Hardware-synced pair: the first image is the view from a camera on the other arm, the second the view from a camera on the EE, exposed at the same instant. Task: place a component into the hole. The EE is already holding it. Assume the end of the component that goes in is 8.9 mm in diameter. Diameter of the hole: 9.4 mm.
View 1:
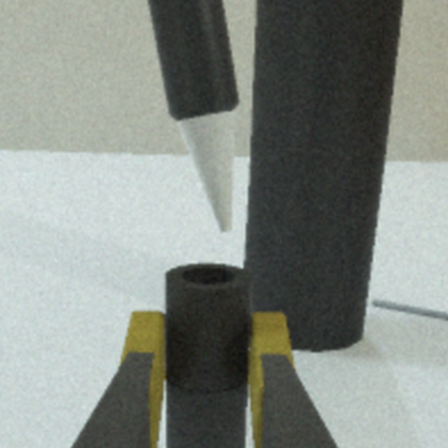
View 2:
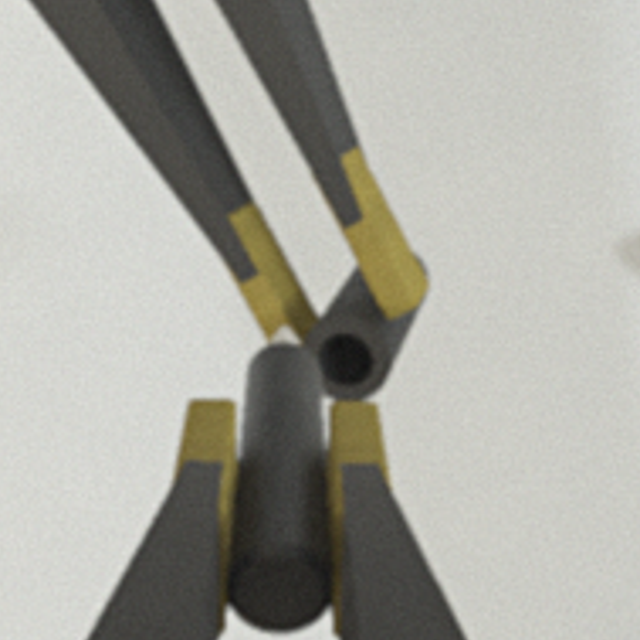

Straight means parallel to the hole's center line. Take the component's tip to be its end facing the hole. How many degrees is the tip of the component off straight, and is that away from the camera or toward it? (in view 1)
8°, toward the camera
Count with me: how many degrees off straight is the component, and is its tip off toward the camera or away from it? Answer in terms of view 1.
8 degrees, toward the camera.
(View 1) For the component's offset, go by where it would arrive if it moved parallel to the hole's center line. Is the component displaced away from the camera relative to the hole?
No
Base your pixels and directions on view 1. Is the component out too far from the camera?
No
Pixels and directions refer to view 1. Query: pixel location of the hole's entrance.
(208, 275)
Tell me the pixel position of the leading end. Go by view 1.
(226, 231)
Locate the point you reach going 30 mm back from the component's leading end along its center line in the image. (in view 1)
(190, 28)
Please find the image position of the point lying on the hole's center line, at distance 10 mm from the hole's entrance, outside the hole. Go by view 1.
(209, 218)
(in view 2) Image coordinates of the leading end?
(284, 331)
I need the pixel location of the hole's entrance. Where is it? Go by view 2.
(345, 360)
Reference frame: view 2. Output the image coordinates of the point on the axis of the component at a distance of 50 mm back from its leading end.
(281, 479)
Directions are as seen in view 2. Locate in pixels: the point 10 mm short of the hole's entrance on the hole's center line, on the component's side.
(333, 382)
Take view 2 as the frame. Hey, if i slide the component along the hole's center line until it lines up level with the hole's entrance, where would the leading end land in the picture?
(300, 310)
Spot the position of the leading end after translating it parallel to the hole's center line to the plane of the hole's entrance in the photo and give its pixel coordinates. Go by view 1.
(224, 296)
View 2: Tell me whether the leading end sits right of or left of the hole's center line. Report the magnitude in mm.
left, 8 mm
